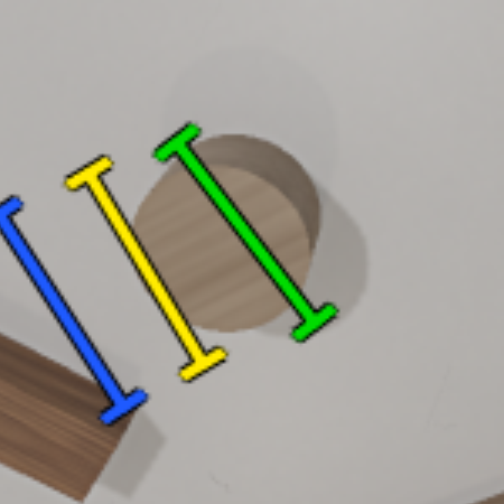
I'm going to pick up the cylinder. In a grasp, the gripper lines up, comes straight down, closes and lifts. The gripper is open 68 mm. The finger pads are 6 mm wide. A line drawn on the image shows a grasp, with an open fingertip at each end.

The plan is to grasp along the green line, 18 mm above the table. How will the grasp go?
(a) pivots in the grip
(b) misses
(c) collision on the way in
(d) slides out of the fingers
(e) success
e
